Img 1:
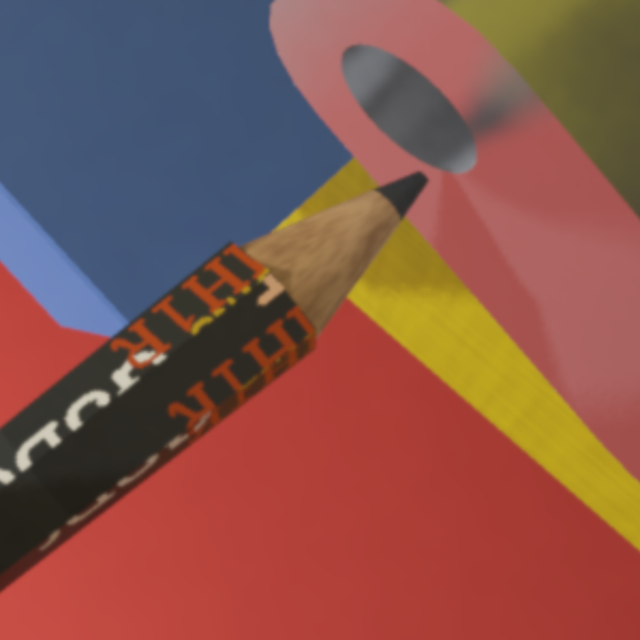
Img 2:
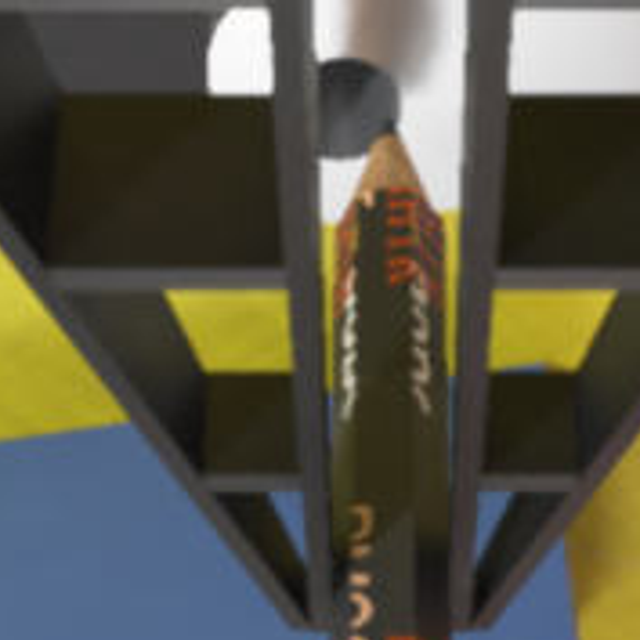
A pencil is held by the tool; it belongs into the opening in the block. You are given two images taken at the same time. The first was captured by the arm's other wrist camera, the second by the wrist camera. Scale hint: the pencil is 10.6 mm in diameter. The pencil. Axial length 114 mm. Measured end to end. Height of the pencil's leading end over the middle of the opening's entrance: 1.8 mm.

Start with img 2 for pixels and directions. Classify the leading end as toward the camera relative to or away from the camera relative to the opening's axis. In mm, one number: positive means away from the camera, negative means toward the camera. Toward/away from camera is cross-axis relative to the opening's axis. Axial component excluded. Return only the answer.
0.3
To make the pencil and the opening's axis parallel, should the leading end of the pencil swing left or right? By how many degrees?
Left, 2 deg
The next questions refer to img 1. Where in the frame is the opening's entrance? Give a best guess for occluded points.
(406, 109)
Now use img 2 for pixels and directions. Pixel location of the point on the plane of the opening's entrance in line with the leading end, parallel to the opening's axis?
(389, 110)
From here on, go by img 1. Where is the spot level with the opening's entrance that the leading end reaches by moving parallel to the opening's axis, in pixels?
(442, 159)
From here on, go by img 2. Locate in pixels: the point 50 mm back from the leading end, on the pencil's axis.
(389, 545)
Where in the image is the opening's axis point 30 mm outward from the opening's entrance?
(350, 334)
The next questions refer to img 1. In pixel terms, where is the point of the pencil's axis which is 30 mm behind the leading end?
(90, 439)
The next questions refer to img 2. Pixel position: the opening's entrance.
(340, 110)
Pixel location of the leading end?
(389, 123)
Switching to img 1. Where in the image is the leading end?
(423, 176)
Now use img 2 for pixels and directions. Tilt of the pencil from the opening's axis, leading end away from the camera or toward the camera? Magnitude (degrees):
Toward, 4 deg
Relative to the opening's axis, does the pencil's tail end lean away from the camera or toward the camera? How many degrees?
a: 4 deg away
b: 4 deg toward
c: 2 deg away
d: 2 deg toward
a
